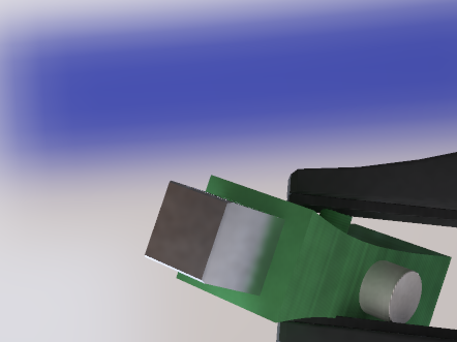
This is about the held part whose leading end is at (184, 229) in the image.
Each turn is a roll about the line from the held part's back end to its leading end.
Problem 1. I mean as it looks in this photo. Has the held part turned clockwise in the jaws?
Yes

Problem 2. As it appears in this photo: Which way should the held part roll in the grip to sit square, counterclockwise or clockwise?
Counterclockwise

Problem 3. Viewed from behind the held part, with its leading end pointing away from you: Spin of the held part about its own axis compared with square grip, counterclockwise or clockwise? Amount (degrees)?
Counterclockwise, 18 deg

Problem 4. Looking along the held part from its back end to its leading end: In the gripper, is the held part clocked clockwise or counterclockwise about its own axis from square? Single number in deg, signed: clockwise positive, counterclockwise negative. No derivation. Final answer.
-18
